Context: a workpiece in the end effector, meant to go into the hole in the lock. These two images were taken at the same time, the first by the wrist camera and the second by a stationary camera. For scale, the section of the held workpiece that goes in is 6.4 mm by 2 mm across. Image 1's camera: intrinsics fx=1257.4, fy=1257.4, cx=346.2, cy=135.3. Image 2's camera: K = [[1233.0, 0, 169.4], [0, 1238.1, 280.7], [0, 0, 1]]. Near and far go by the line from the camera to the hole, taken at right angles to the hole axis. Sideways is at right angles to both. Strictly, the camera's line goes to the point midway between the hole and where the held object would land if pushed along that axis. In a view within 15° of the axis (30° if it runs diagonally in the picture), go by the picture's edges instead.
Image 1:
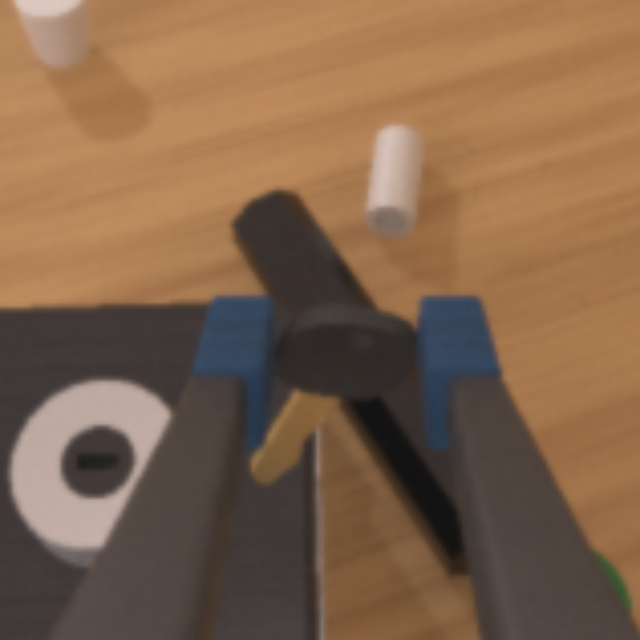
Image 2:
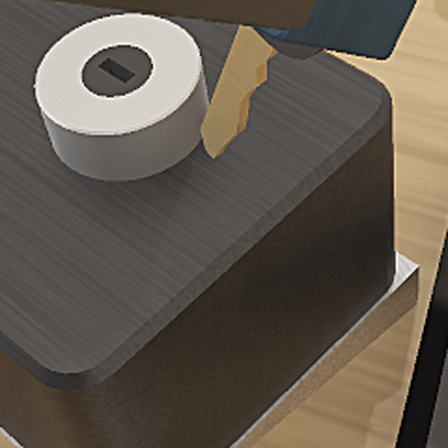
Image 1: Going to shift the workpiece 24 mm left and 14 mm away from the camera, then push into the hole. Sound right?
Not yet. Swing the workpiece's rear end 22° left, pivoting on its tip. Then make that move, and push it straight in.

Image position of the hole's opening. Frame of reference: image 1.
(97, 461)

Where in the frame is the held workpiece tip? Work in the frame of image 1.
(264, 477)

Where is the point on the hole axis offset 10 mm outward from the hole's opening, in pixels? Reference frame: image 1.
(87, 441)

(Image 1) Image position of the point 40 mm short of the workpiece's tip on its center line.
(348, 350)

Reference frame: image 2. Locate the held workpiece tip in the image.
(214, 151)

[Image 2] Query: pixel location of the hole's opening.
(116, 70)

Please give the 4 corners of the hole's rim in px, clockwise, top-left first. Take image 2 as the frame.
(97, 66), (108, 57), (136, 74), (125, 83)

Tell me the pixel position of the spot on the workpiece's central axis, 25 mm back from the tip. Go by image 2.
(255, 49)

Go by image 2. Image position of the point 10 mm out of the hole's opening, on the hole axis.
(105, 26)

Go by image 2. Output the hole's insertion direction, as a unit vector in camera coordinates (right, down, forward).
[0.16, 0.59, 0.79]

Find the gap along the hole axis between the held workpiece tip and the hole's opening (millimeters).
2 mm

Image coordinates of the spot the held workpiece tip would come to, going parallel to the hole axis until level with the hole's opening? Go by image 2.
(216, 160)

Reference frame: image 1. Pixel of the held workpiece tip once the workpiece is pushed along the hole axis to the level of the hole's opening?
(265, 481)
